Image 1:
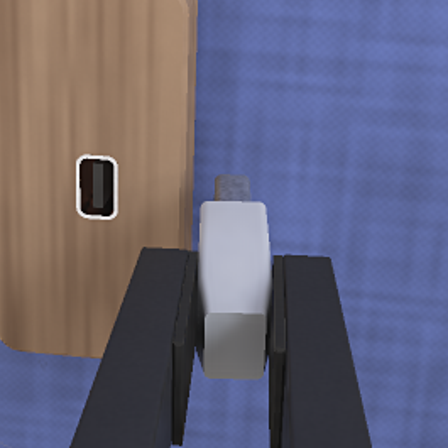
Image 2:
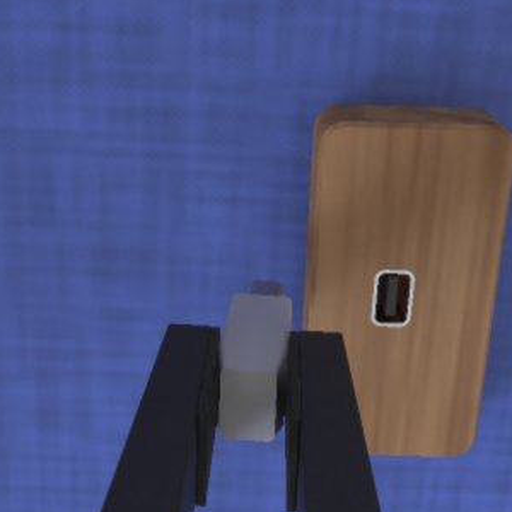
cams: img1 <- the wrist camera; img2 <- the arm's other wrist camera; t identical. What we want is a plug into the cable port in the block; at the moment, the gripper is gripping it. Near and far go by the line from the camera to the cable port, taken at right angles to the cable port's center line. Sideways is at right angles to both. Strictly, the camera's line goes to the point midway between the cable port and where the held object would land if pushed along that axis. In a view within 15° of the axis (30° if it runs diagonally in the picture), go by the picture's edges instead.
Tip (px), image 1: (231, 200)
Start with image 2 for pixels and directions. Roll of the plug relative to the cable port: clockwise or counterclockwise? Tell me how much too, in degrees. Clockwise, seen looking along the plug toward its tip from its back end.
0 degrees
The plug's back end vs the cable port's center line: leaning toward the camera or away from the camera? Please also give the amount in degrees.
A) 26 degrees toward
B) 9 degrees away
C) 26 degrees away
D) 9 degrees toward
D
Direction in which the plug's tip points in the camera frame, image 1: [0.01, -0.35, 0.94]
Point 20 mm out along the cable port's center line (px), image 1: (67, 234)
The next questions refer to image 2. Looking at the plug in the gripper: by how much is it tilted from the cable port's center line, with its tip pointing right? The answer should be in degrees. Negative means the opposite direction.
4
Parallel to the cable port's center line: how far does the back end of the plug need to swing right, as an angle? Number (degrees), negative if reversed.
4
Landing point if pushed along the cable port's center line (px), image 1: (233, 193)
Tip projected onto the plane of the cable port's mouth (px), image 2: (265, 298)
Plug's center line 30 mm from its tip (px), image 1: (233, 308)
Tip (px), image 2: (265, 307)
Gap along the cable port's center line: 3 mm
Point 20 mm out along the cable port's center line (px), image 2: (413, 355)
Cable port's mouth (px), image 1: (97, 187)
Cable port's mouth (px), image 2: (392, 298)
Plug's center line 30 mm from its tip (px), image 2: (252, 379)
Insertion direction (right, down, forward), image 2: [0.01, -0.30, 0.95]
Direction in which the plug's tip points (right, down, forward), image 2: [0.11, -0.17, 0.98]
